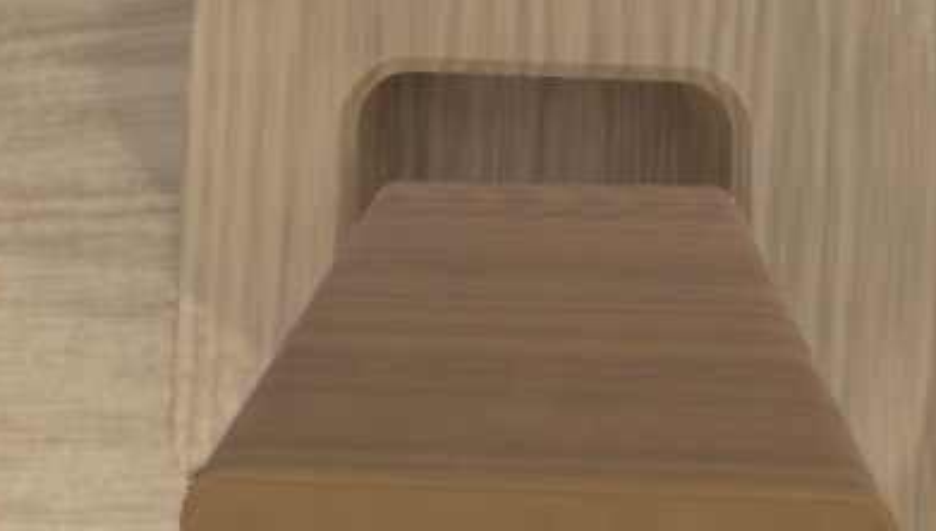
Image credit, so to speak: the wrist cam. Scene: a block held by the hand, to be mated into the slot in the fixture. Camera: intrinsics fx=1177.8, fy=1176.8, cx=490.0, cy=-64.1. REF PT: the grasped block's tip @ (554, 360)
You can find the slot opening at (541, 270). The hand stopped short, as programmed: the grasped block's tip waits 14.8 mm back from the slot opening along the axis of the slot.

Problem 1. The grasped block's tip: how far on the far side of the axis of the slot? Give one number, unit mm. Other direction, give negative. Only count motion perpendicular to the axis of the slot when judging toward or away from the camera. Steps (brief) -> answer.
Leading end at (554, 360), slot at (541, 270)
Gap along the axis ≈ 14.8 mm
Pushed straight in, it lands at (546, 323)
Its miss has a component of 52.7 px away from the camera
Scale that way ≈ 7.98 px/mm
Offset = 52.7 / 7.98 = 6.6 mm
Answer: +6.6

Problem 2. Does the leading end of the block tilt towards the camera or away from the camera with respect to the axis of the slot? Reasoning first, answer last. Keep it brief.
If it were straight, the block would be seen about 18° from end-on
It's seen about 22° from end-on
Its rear end leans 22 - 18 = 4° away from the camera, so its leading end points towards the camera
Answer: Towards

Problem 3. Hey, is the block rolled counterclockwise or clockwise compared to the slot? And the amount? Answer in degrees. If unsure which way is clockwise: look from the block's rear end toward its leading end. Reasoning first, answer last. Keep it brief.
Across its leading end, its midline runs from (381, 355) to (731, 365)
Matched to the slot, that would run from (381, 348) to (731, 371)
So it's rolled about 2° counterclockwise
Answer: Counterclockwise, 2 degrees

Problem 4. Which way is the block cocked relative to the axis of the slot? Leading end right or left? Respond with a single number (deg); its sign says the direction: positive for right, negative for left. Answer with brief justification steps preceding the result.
Leading end at (554, 360)
30 mm back along its center line: (548, 496)
If it were straight, that would be at (578, 467)
The difference has a component of 35.8 px left
At about 11.3 px/mm, that's 35.8 / 11.3 = 3.2 mm
Its rear end leans asin(3.2 / 30) = 6° that way, so its leading end points right
Answer: +6
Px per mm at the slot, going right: 7.9
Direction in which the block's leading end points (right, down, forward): [0.07, -0.04, 1.00]
